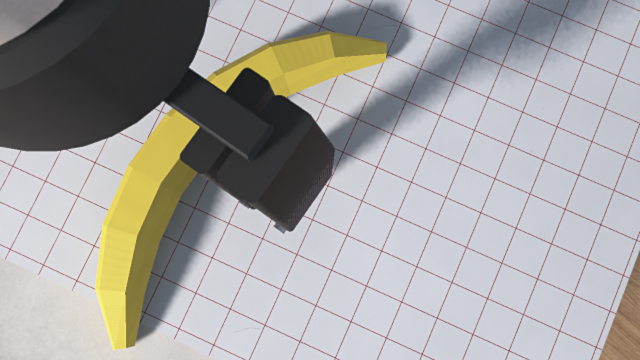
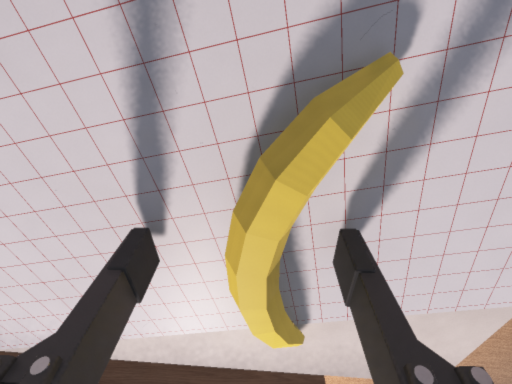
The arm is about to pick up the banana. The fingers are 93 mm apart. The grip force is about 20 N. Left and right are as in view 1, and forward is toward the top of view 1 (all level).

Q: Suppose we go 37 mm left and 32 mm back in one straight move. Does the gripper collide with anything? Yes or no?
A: No
